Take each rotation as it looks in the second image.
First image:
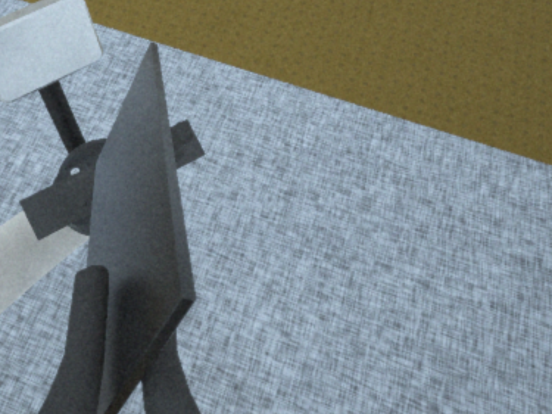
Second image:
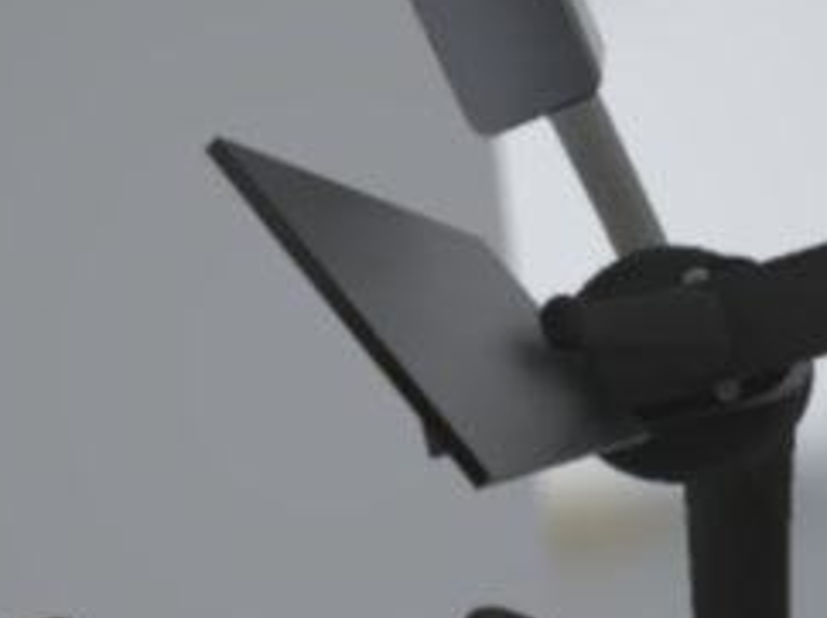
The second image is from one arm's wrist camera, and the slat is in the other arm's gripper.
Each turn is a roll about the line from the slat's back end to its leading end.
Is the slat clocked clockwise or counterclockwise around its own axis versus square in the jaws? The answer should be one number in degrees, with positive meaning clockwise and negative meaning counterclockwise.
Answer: -25
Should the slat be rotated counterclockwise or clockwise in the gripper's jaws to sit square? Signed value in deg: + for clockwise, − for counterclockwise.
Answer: 25
